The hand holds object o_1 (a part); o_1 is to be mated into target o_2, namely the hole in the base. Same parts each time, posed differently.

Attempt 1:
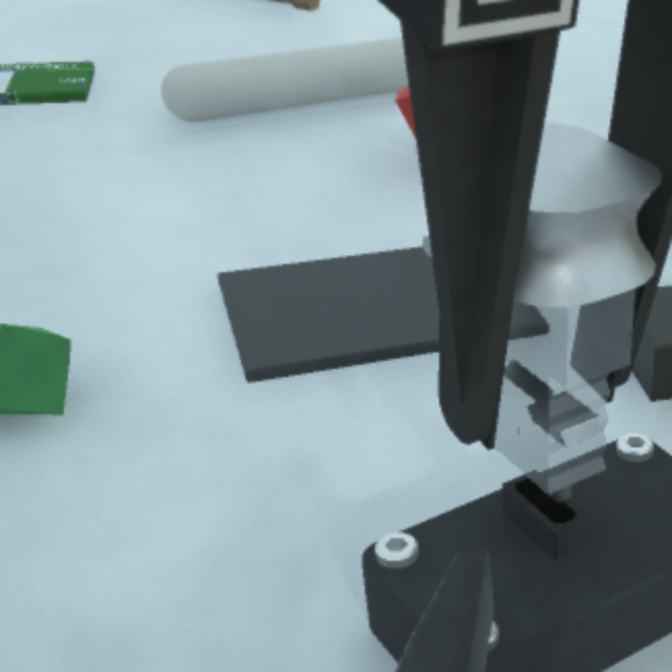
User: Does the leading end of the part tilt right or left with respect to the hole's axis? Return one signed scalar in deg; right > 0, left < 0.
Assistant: 0.0
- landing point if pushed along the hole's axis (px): [544, 500]

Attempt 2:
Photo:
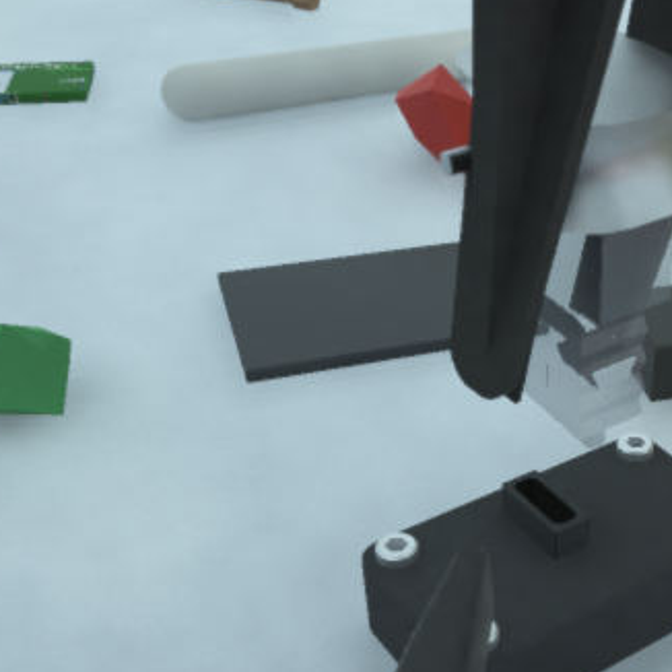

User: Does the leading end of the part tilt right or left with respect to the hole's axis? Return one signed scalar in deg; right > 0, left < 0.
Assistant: 0.8
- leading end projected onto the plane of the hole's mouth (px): [573, 525]

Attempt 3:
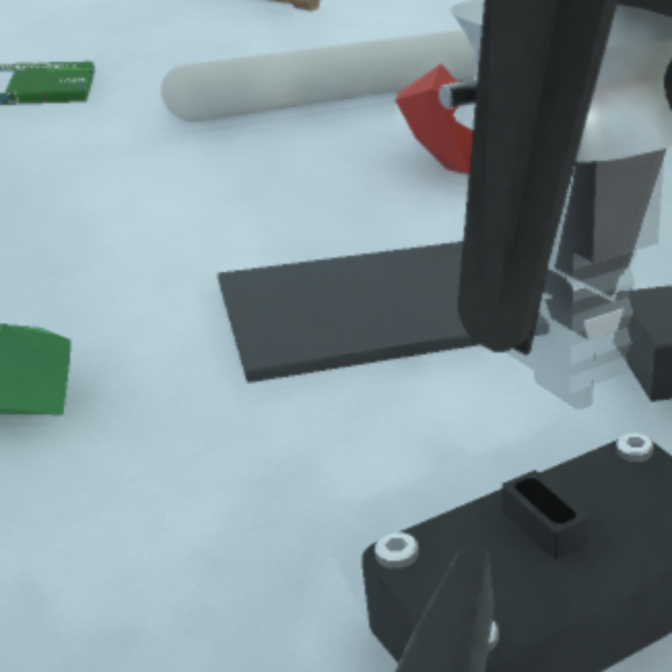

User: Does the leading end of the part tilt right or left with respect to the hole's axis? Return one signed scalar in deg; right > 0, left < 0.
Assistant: 0.0
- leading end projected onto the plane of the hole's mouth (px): [560, 504]

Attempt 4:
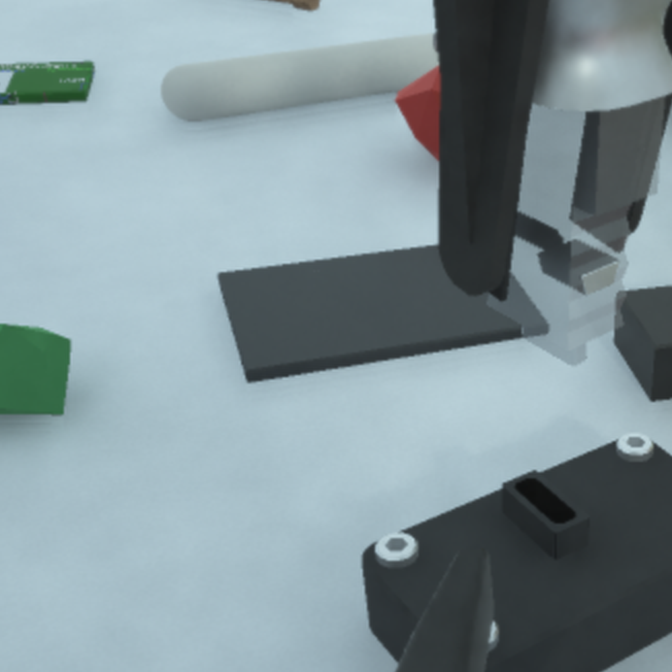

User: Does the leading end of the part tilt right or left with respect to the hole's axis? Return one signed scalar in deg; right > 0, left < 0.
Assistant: -0.6
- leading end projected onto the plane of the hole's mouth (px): [551, 505]

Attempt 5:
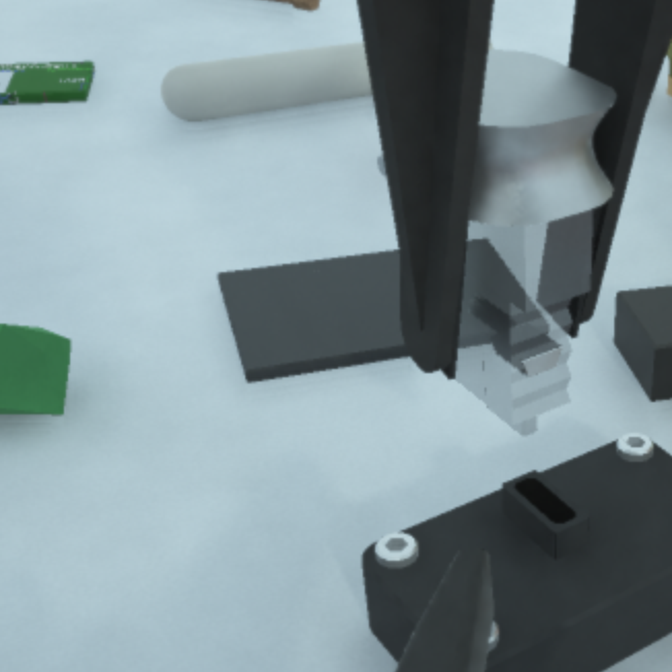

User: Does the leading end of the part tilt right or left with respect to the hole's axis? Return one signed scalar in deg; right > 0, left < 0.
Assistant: 0.5
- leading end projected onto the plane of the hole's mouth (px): [511, 475]

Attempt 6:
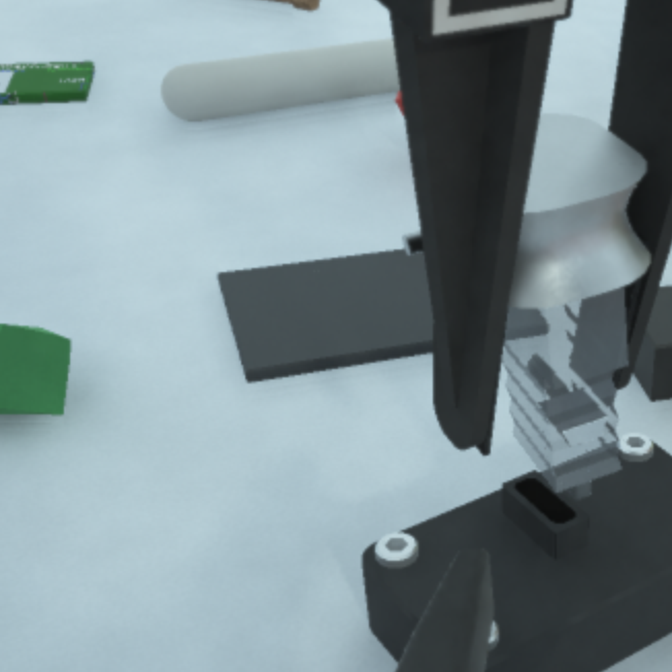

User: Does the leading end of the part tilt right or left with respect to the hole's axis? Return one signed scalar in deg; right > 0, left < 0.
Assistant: 5.9
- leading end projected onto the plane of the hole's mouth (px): [568, 506]

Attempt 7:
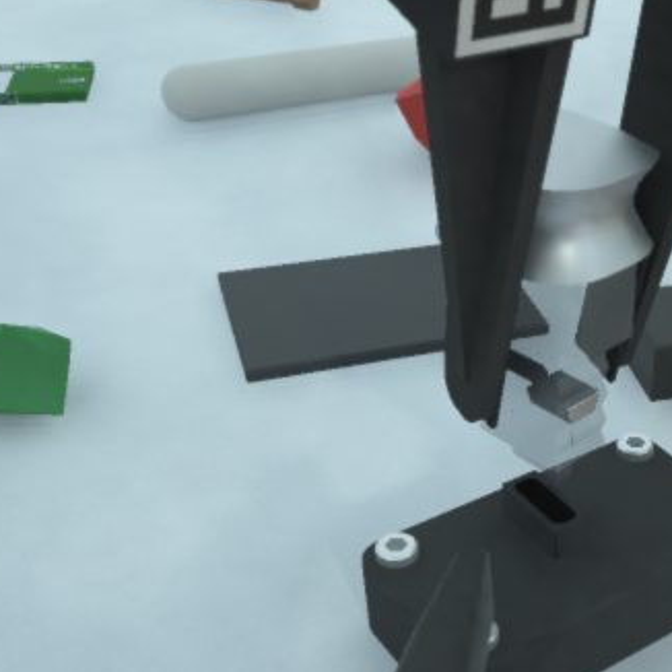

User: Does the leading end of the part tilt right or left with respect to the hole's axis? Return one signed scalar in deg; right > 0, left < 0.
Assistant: -0.1
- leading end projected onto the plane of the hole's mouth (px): [541, 487]
